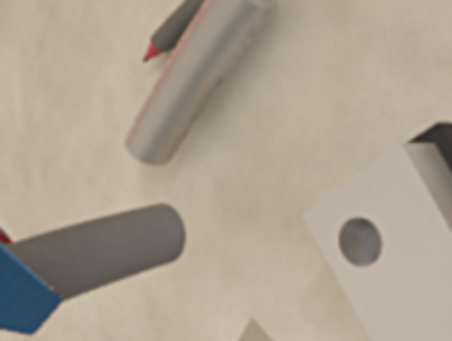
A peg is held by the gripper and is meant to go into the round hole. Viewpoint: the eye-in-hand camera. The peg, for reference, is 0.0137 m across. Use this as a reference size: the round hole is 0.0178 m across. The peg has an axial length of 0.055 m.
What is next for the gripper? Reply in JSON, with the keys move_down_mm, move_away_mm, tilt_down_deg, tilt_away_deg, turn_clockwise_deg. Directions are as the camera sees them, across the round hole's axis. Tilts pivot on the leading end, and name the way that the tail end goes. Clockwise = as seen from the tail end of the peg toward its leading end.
{"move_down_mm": 16.7, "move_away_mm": 11.2, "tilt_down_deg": 0, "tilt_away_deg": 4, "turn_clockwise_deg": 0}
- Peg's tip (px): (163, 233)
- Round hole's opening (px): (359, 242)
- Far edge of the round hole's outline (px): (338, 246)
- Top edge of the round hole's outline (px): (353, 217)
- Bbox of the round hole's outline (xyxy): [338, 217, 382, 267]
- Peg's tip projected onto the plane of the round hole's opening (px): (376, 188)
